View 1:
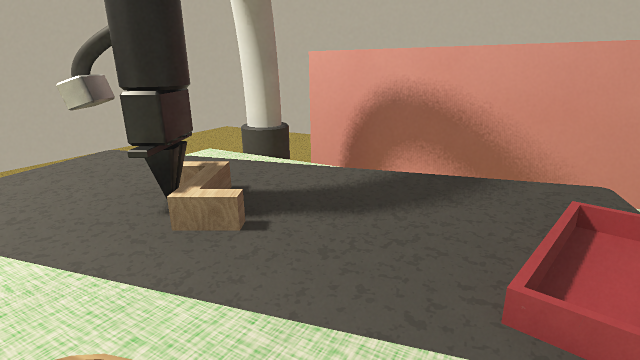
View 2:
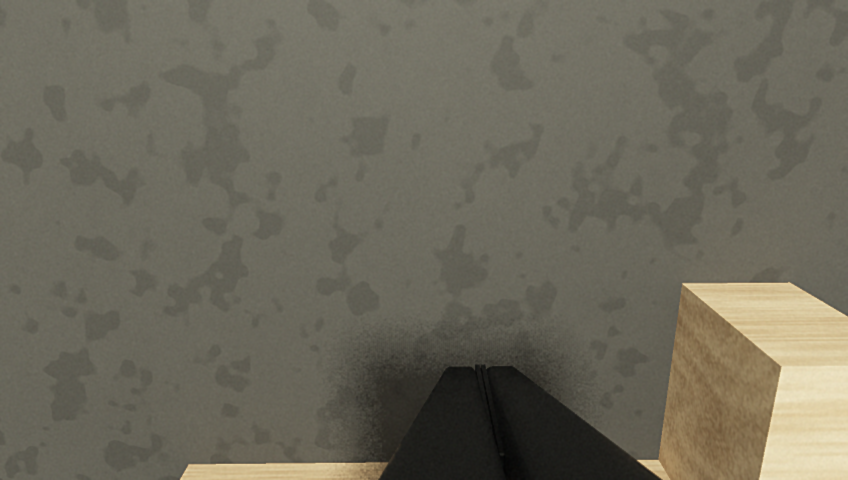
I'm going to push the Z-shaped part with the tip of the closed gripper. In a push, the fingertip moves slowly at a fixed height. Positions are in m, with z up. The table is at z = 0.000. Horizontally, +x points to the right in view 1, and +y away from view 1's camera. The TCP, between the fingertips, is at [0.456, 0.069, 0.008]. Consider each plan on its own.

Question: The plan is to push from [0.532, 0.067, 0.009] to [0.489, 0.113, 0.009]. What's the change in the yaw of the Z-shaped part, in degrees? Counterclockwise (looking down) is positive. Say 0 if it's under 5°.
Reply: 13

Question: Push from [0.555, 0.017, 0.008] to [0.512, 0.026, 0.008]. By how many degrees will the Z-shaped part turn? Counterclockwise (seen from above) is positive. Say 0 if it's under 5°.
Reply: -11

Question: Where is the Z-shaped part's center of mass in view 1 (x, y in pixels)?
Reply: [204, 191]

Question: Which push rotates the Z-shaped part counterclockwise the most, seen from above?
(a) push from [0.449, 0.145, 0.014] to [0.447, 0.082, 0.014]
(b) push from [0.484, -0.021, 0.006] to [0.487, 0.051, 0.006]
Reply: (a)

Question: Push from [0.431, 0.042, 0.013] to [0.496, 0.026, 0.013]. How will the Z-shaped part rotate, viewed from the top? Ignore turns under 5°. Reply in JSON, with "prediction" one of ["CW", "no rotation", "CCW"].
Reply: {"prediction": "CCW"}

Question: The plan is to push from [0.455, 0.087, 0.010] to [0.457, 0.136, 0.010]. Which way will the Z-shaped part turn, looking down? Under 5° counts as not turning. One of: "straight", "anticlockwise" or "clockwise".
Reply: clockwise

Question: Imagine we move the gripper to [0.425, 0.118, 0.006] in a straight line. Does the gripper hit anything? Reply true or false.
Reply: true

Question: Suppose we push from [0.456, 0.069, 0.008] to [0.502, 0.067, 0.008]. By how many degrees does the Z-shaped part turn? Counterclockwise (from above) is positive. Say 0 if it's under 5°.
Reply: 0

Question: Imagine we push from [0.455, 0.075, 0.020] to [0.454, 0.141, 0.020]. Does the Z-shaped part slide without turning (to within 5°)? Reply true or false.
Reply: false

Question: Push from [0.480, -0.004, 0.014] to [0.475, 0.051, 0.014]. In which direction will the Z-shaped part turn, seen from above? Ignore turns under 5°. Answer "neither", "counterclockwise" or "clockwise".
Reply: clockwise
